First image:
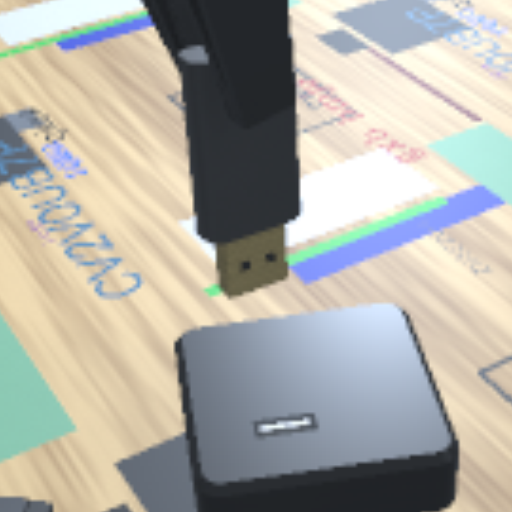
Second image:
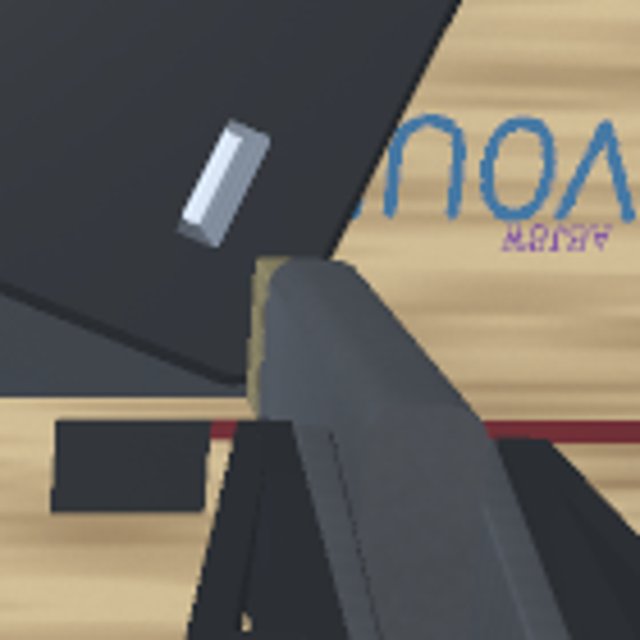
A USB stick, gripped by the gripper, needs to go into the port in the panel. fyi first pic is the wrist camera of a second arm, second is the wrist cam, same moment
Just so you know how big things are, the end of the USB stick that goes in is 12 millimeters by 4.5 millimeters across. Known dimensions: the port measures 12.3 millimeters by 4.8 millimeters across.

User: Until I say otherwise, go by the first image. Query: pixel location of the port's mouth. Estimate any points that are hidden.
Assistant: (285, 425)

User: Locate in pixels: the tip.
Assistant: (253, 283)

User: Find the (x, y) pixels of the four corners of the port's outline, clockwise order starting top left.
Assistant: (252, 421), (313, 412), (318, 429), (255, 438)

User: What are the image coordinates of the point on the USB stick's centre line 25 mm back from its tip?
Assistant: (244, 156)

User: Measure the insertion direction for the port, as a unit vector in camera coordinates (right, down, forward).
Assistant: [0.05, 0.78, 0.62]

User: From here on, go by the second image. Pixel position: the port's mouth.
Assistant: (223, 184)

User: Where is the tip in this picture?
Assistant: (277, 330)

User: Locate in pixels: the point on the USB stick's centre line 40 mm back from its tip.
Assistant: (398, 526)

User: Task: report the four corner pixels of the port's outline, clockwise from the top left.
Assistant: (230, 119), (272, 138), (217, 249), (175, 231)

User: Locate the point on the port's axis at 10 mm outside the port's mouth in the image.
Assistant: (250, 213)

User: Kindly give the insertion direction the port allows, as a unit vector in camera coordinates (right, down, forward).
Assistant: [-0.13, -0.20, 0.97]

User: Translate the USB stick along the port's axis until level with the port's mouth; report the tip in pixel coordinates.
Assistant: (184, 211)

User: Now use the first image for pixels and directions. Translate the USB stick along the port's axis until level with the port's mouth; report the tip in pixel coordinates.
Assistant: (262, 419)

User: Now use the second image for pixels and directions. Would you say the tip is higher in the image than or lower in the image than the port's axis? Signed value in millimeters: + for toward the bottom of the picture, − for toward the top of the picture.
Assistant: 2.6

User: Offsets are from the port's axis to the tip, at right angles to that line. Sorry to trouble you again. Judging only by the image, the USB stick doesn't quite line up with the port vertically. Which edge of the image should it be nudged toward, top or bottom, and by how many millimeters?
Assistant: Top, 2.6 mm

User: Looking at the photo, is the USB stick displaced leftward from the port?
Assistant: Yes

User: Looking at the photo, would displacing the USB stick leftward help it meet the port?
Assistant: No

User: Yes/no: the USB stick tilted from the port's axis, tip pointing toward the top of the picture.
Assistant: no

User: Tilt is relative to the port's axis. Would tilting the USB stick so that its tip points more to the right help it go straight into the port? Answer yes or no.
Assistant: no

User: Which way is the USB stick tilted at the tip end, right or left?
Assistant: Right

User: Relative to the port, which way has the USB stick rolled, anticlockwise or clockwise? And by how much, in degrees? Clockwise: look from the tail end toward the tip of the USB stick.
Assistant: anticlockwise, 22 deg

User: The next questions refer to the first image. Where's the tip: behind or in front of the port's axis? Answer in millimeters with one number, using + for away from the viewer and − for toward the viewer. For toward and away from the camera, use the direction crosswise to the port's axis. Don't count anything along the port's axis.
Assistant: 2.0

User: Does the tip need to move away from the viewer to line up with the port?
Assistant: no
